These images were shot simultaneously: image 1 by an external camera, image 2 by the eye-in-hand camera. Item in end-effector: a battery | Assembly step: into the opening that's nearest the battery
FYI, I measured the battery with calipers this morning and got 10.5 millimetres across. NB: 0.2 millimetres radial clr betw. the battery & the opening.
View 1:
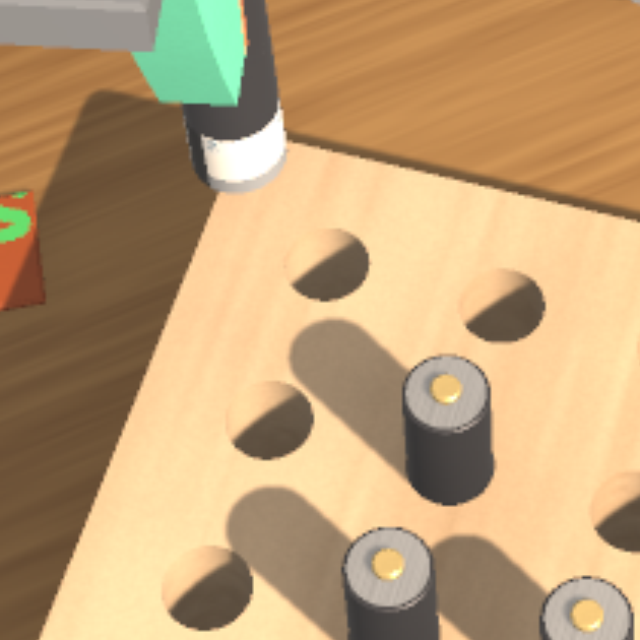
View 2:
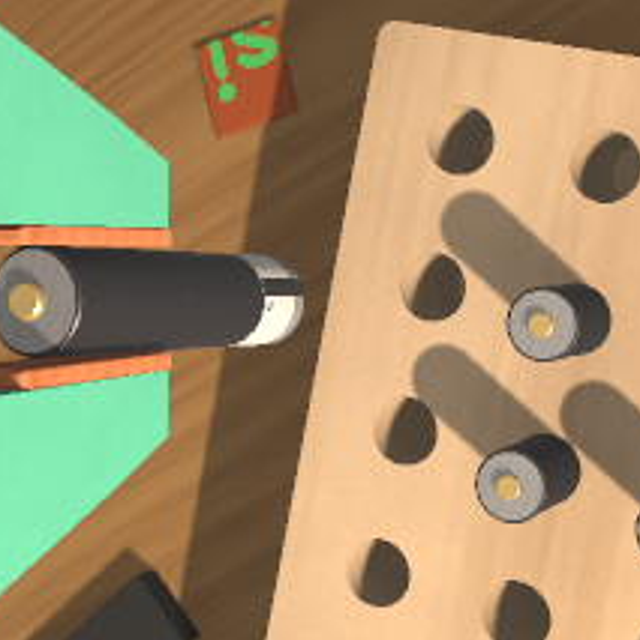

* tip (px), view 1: [239, 156]
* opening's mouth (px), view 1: [269, 420]
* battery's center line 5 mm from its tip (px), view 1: [235, 128]
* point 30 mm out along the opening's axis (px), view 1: [251, 290]
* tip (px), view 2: [265, 299]
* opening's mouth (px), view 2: [432, 286]
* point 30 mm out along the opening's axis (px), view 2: [354, 292]
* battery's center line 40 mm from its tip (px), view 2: [58, 301]
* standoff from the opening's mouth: 57.8 mm
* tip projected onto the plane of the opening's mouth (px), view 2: [437, 287]
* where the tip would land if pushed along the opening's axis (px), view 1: [276, 421]
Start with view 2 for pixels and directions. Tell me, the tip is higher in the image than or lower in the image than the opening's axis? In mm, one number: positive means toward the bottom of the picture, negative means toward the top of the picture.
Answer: 0.2
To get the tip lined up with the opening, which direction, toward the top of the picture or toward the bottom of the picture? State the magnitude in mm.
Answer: up, 0.2 mm
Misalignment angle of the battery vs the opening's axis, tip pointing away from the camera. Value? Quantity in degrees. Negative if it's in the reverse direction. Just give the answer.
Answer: -1
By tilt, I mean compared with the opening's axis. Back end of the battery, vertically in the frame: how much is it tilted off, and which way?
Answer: 2°, up
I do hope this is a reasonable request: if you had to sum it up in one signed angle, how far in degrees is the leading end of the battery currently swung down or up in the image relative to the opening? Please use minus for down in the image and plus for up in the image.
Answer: -2°
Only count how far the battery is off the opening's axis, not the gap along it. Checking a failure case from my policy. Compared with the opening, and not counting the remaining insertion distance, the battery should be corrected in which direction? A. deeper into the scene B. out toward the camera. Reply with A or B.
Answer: A
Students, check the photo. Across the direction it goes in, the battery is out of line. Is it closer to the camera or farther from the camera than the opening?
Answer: Closer
